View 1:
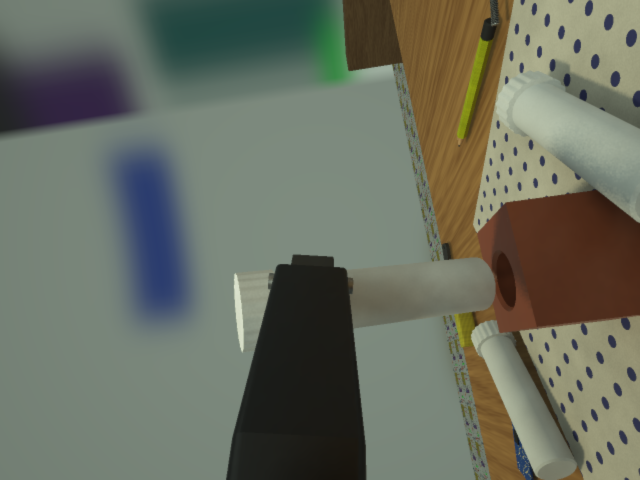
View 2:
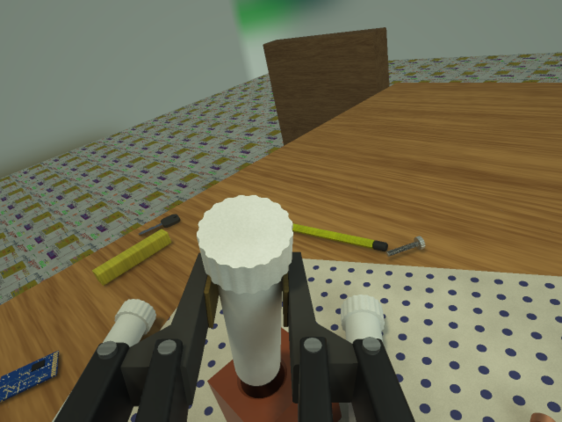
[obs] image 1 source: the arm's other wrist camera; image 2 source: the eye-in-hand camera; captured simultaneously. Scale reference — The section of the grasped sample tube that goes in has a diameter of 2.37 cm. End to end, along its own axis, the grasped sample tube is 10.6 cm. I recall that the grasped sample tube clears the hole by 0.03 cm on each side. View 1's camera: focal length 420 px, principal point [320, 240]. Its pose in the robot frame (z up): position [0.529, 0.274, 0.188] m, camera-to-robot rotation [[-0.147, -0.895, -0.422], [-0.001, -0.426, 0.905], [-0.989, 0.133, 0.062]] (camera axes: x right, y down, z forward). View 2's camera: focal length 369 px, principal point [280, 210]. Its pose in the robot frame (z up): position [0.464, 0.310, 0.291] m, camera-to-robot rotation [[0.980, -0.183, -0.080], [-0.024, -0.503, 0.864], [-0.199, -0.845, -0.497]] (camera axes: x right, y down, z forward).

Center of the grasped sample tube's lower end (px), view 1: [479, 283]
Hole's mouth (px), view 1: [503, 280]
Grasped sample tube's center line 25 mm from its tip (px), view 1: [430, 289]
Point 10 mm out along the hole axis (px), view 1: [480, 283]
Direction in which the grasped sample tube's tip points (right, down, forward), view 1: [0.96, -0.07, 0.28]
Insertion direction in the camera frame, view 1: [0.99, -0.13, -0.06]
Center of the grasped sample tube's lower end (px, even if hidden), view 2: [257, 362]
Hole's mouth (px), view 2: [262, 375]
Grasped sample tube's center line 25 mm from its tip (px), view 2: [255, 341]
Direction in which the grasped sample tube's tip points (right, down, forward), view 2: [-0.01, 0.69, 0.73]
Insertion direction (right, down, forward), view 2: [0.20, 0.84, 0.50]
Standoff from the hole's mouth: 10.4 mm
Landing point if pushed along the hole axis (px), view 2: [262, 375]
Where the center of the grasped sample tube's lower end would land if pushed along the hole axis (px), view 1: [503, 280]
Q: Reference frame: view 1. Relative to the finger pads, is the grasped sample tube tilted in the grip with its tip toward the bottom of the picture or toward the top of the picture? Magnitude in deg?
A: 0 degrees
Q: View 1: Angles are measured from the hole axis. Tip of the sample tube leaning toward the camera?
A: No
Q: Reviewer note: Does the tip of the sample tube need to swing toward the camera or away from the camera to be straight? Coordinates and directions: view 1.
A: The tip needs to swing 20° toward the camera.
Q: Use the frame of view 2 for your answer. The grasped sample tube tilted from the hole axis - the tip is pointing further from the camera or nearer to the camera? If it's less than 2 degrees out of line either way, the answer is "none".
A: Further
